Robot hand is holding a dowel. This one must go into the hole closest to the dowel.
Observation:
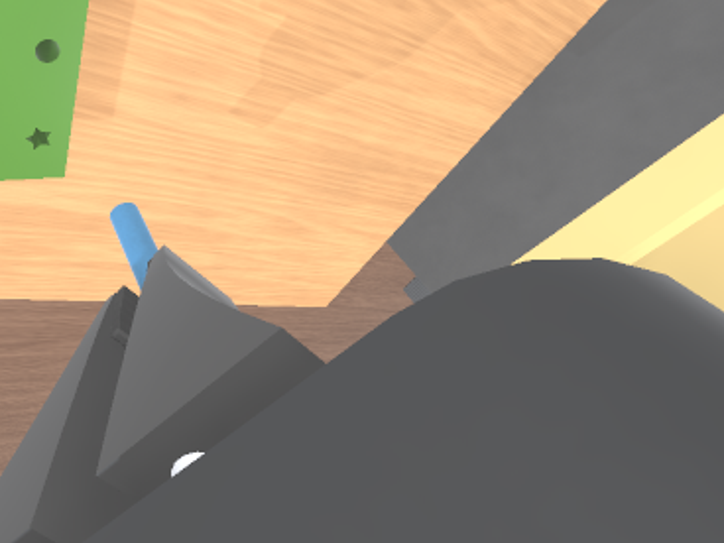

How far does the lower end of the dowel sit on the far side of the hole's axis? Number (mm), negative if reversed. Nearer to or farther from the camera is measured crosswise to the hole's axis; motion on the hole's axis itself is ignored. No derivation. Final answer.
0
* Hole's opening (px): [47, 51]
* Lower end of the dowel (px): [124, 213]
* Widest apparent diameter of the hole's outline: 25 px
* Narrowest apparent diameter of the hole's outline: 23 px
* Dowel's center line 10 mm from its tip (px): [138, 245]
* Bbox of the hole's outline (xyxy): [35, 39, 59, 62]
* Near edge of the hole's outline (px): [42, 40]
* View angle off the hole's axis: 29 degrees
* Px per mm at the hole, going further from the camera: 3.0
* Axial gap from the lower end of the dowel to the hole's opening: 77 mm
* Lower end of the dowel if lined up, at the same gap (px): [121, 215]
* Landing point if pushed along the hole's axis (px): [49, 49]
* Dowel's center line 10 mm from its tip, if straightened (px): [138, 245]
